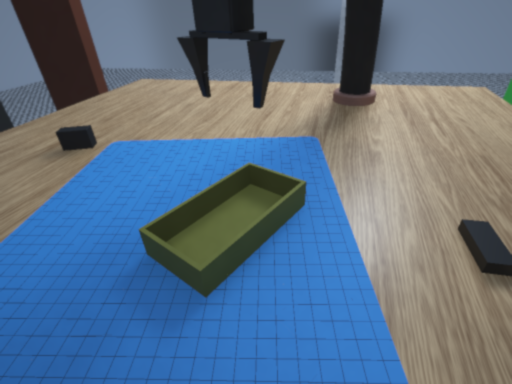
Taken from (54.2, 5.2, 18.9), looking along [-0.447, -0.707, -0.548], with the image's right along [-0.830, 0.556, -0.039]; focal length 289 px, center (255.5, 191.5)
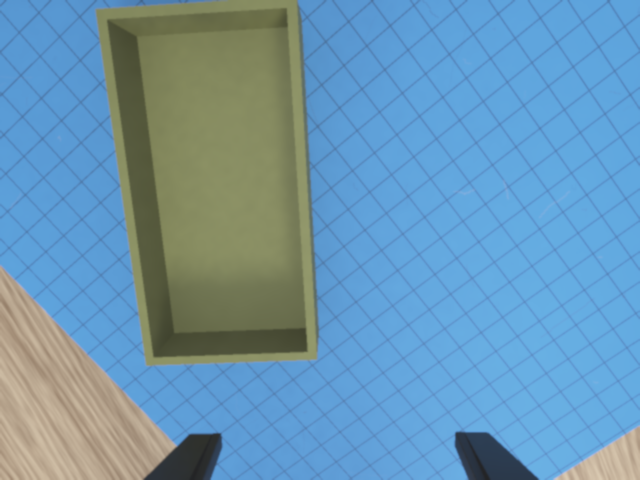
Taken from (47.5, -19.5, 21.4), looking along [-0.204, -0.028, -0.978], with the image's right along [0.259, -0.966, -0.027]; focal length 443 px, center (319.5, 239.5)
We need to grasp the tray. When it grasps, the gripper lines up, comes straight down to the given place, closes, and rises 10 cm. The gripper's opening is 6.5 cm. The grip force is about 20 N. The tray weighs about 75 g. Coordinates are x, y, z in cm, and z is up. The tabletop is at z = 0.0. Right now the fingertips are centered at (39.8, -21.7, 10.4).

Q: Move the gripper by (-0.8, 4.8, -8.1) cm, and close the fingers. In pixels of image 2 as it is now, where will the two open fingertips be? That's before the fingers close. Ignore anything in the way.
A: (161, 314) and (301, 312)

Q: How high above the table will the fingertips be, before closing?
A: 2.2 cm

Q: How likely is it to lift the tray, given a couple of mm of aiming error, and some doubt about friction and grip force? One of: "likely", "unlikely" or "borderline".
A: unlikely

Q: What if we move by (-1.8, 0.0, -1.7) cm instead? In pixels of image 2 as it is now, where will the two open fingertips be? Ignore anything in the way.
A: (222, 453) and (422, 453)
